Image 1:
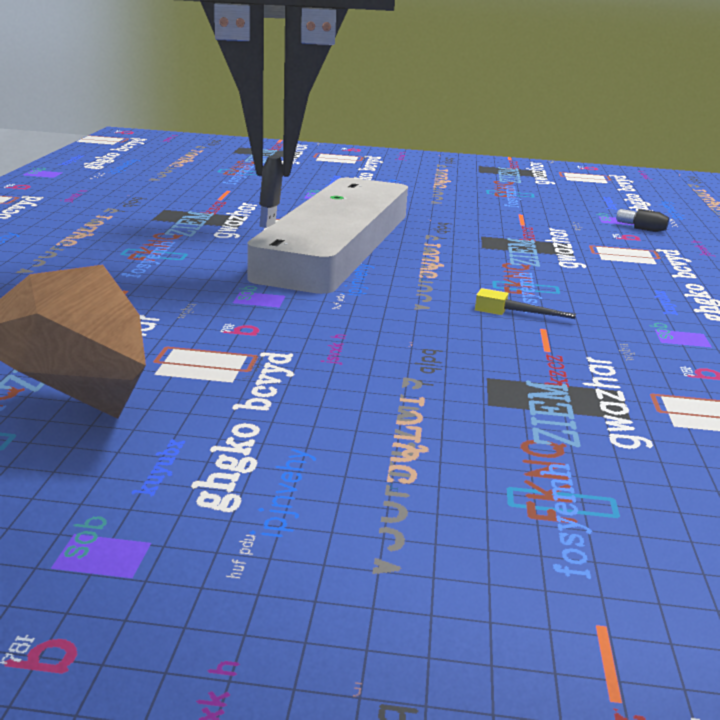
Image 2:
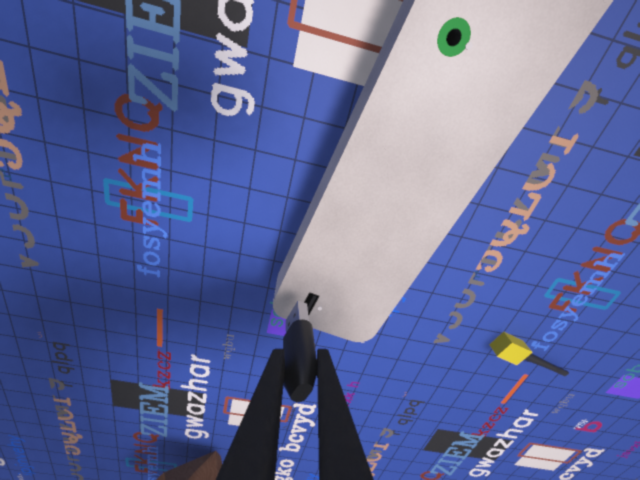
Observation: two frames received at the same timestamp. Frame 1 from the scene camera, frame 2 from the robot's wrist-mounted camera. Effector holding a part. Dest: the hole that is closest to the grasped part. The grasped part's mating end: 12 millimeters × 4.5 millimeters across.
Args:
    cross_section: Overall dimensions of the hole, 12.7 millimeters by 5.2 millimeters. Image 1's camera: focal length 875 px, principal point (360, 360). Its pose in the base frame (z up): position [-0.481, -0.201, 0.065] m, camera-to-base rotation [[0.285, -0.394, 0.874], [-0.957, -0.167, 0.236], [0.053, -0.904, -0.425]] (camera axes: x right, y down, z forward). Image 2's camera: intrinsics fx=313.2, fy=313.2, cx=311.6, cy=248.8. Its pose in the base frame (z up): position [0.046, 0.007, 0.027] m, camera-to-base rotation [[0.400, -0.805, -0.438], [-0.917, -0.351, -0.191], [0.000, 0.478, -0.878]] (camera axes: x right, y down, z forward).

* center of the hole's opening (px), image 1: (276, 242)
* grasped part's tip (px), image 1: (267, 225)
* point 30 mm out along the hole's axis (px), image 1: (277, 190)
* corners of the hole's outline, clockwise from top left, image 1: (268, 245), (276, 239), (285, 240), (277, 246)
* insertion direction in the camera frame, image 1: [-0.05, 0.90, 0.42]
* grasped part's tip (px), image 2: (296, 312)
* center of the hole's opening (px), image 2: (309, 304)
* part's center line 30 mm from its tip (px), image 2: (300, 370)
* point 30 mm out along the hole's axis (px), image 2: (308, 355)
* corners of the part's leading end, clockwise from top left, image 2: (297, 300), (307, 303), (294, 323), (285, 320)
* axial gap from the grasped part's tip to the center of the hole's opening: 0.92 cm
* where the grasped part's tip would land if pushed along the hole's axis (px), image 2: (296, 298)
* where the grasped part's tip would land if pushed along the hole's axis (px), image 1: (267, 240)

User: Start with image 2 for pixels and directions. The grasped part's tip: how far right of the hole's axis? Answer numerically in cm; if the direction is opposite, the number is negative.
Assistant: -0.55

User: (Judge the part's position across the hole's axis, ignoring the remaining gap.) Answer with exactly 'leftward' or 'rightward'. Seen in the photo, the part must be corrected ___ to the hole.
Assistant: rightward

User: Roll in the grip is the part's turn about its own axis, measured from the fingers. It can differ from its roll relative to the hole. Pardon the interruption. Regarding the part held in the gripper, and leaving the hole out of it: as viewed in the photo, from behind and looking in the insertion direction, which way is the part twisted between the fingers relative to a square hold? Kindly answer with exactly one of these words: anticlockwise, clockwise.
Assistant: clockwise

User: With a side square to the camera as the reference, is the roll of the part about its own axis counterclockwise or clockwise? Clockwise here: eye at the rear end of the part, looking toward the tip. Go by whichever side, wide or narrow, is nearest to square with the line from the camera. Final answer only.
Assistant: clockwise

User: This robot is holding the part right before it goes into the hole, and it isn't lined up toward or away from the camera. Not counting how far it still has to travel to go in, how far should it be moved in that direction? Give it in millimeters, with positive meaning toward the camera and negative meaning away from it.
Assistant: -2.9 mm
